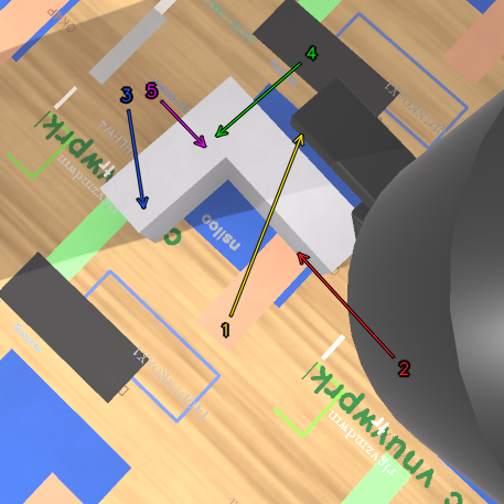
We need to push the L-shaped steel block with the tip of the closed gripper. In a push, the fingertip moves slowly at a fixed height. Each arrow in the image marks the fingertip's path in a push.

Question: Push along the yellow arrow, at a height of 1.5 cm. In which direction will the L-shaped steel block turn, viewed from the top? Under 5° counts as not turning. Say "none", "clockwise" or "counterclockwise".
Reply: counterclockwise
